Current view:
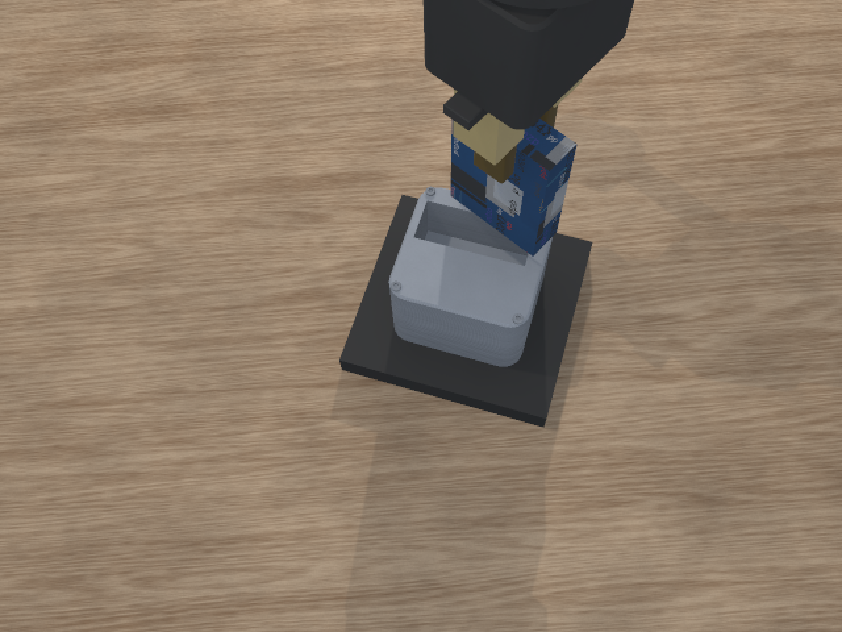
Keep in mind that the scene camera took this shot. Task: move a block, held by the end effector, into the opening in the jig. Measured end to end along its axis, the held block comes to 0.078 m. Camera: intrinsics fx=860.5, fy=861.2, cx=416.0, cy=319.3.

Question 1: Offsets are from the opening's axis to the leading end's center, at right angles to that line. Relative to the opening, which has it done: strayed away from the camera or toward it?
away
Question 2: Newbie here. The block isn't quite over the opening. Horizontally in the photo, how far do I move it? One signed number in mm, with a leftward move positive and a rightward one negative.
+14.3 mm
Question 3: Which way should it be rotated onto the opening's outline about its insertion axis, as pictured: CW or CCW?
CCW
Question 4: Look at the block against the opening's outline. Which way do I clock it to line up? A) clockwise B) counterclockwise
B
